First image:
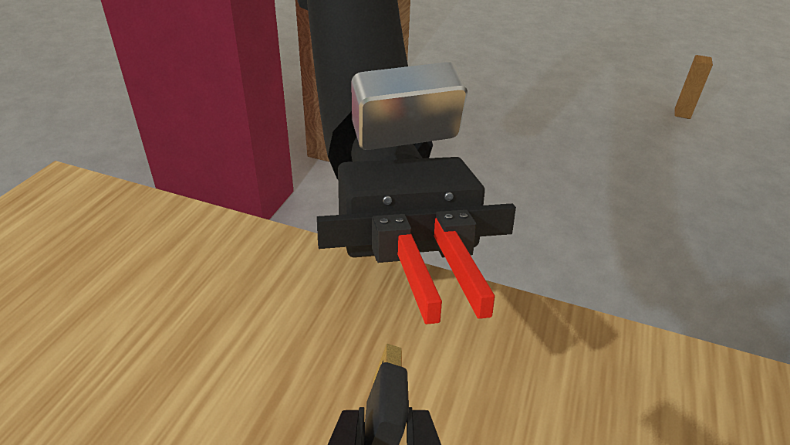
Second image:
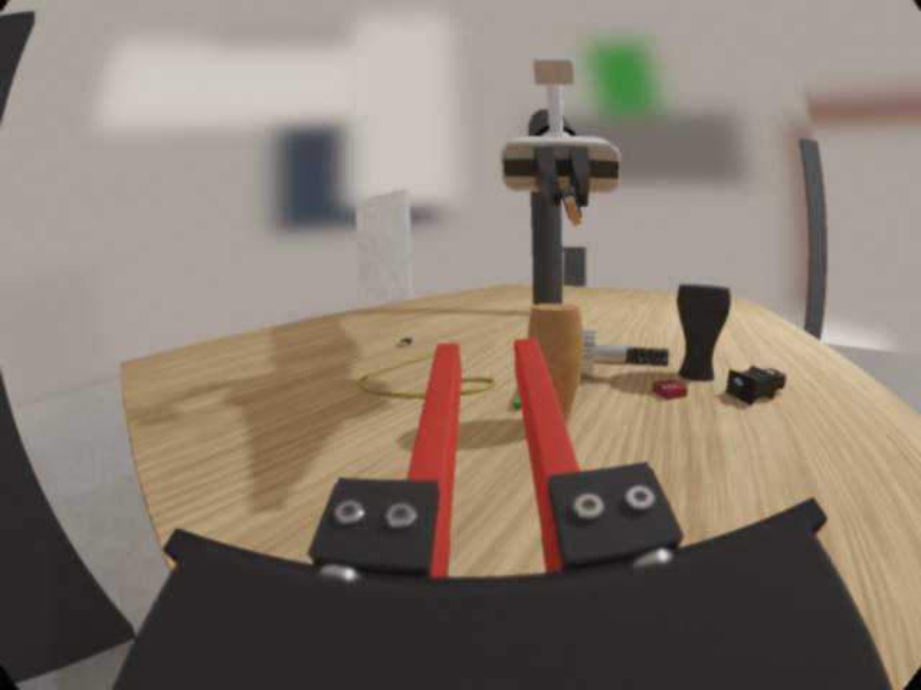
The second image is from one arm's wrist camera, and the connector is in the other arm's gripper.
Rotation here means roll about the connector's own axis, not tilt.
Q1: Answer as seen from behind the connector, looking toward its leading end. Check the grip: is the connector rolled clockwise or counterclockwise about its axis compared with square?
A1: Clockwise
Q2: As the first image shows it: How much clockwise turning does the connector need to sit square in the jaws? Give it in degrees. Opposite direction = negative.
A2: -19
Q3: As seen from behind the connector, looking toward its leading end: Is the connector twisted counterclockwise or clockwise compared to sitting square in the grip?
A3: Clockwise
